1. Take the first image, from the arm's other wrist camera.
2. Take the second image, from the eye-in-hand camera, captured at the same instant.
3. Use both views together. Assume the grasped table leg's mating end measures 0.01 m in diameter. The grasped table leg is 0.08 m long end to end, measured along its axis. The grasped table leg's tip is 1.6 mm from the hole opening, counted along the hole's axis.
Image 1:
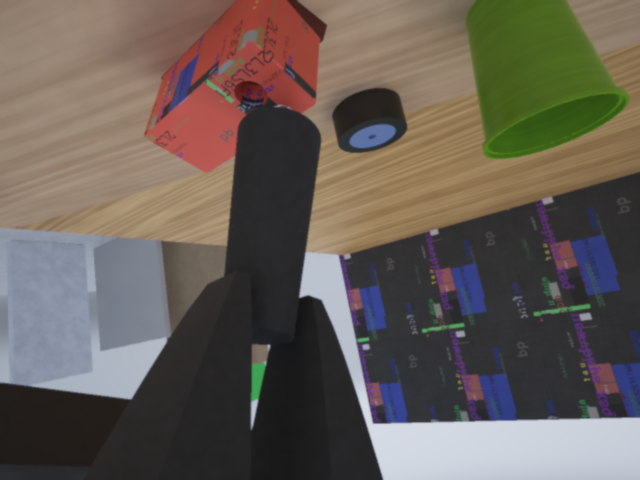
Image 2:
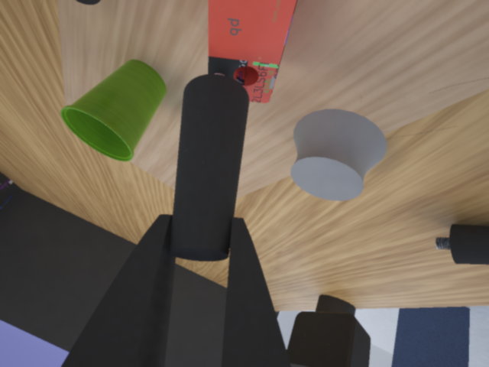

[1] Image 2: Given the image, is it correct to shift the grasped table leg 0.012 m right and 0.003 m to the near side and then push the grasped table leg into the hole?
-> Yes. It's already straight, so go ahead.
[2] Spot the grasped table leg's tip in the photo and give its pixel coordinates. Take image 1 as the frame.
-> [282, 114]
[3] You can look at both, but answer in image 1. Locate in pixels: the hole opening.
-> [250, 94]
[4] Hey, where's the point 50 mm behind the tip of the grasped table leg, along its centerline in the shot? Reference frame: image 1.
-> [268, 236]
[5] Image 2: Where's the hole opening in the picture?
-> [246, 76]
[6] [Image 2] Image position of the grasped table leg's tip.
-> [218, 81]
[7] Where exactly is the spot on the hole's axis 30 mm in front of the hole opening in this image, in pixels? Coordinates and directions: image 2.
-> [243, 128]
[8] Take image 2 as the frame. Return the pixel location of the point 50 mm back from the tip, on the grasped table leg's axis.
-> [208, 176]
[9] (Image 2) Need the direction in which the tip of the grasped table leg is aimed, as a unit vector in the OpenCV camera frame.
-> [0.04, -0.89, 0.46]
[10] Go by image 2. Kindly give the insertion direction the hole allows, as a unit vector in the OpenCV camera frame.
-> [0.04, -0.89, 0.46]
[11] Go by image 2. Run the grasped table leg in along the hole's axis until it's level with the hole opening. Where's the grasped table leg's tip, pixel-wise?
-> [219, 78]
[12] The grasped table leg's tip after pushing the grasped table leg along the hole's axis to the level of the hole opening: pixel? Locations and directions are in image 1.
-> [282, 111]
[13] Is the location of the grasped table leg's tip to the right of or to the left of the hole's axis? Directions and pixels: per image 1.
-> right
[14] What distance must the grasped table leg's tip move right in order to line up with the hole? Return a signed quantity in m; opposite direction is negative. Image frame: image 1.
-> -0.012
